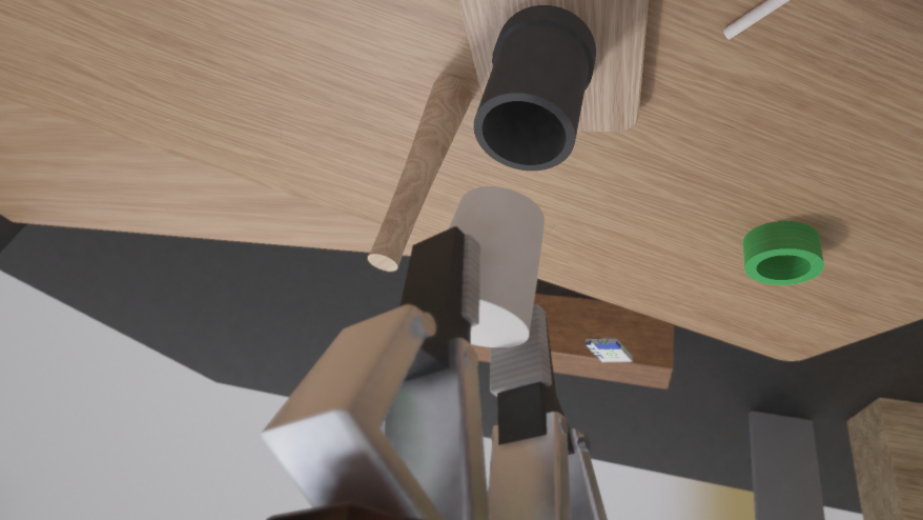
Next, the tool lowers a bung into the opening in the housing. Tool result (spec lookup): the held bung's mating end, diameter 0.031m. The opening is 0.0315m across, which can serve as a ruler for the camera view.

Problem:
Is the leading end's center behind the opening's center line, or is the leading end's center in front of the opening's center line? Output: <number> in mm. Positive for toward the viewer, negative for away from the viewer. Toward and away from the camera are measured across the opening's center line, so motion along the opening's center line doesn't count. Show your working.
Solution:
Leading end at [501, 215], opening at [523, 135]
Gap along the axis ≈ 37.6 mm
Pushed straight in, it lands at [523, 135]
Its miss has a component of 0.3 px away from the viewer
Scale that way ≈ 1.98 px/mm
Offset = 0.3 / 1.98 = 0.2 mm
So: -0.2
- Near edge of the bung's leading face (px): [508, 188]
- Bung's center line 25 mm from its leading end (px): [483, 280]
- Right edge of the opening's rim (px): [564, 146]
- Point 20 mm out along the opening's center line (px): [512, 175]
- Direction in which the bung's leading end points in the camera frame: [0.23, -0.82, 0.53]
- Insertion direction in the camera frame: [0.23, -0.82, 0.53]
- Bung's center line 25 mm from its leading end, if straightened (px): [483, 280]
